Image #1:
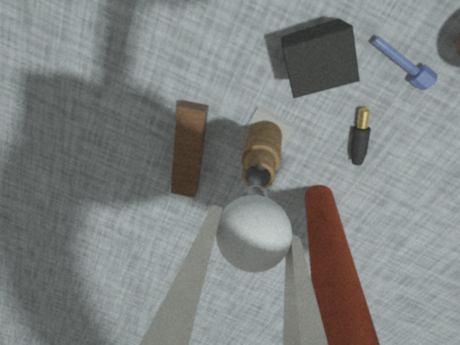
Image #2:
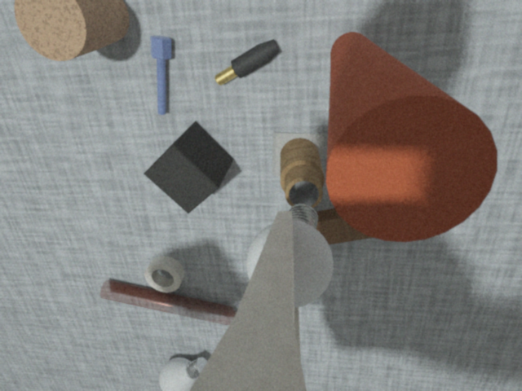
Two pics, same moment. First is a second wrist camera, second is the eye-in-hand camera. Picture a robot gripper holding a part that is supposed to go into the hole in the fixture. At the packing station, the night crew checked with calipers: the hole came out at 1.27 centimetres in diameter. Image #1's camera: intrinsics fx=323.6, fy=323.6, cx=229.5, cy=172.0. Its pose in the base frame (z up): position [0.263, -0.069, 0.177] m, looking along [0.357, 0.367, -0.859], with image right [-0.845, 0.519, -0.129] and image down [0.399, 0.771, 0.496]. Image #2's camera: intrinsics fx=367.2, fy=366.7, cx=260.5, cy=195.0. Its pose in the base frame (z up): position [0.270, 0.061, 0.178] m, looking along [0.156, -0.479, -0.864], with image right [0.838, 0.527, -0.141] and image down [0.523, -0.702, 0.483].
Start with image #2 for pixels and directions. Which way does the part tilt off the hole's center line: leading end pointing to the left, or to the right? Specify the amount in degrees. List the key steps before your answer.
Leading end at [302, 216]
20 mm back along its center line: [293, 248]
If it were straight, that would be at [306, 248]
The difference has a component of 12.2 px to the left
At about 3.01 px/mm, that's 12.2 / 3.01 = 4.1 mm
Its rear end leans asin(4.1 / 20) = 12° that way, so its leading end points to the right
Answer: Right, 12°
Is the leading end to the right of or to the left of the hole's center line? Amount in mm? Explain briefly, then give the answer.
Leading end at [302, 216], hole at [303, 194]
Gap along the axis ≈ 17.1 mm
Pushed straight in, it lands at [300, 194]
Its miss has a component of 3.4 px to the left
Scale that way ≈ 2.39 px/mm
Offset = 3.4 / 2.39 = 1.4 mm
Answer: Left, 1.4 mm
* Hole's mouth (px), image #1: [257, 176]
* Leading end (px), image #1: [255, 196]
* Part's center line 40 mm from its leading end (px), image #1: [252, 254]
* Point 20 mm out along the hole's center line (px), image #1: [253, 202]
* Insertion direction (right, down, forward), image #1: [0.17, -0.57, 0.81]
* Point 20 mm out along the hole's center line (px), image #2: [306, 220]
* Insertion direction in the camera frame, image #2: [0.04, -0.49, 0.87]
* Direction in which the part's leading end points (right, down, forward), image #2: [0.25, -0.48, 0.84]
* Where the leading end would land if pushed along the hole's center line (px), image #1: [259, 174]
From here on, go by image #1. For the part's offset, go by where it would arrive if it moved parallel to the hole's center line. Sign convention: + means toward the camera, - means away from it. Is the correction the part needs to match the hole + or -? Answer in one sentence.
The correction is -.
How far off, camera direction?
1.4 mm too close to the camera.
